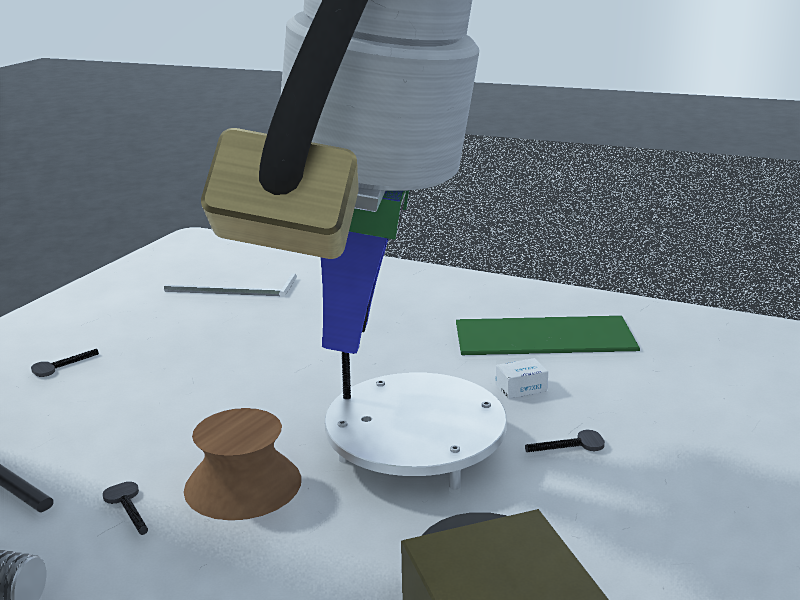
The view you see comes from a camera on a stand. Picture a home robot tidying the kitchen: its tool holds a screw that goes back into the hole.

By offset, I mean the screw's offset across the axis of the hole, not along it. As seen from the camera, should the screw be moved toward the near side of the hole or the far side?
near

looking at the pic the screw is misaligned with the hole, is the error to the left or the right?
to the left

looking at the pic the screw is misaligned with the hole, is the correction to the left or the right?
to the right

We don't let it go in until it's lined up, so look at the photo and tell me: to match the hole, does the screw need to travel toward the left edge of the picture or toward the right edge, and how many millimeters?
Toward the right edge, 9 mm

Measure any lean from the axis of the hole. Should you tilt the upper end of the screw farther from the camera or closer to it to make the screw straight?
closer

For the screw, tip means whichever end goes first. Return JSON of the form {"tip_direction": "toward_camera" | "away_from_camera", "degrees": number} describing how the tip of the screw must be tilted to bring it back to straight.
{"tip_direction": "away_from_camera", "degrees": 6.8}

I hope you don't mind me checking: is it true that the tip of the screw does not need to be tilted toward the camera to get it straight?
Yes
